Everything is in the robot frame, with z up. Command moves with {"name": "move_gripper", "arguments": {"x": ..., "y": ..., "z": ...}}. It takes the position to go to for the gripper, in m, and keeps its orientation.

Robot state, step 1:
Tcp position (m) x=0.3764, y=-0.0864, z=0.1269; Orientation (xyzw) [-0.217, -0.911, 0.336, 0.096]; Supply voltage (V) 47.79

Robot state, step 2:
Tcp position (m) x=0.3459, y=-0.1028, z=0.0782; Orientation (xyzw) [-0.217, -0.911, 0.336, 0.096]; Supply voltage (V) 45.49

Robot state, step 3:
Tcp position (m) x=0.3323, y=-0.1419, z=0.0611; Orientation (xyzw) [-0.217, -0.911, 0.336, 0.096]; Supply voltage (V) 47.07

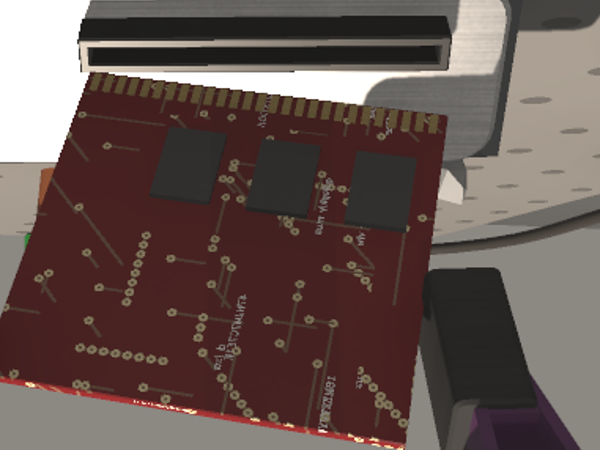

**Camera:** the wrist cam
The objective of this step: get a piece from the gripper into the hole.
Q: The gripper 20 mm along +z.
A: {"name": "move_gripper", "arguments": {"x": 0.3323, "y": -0.1419, "z": 0.0811}}
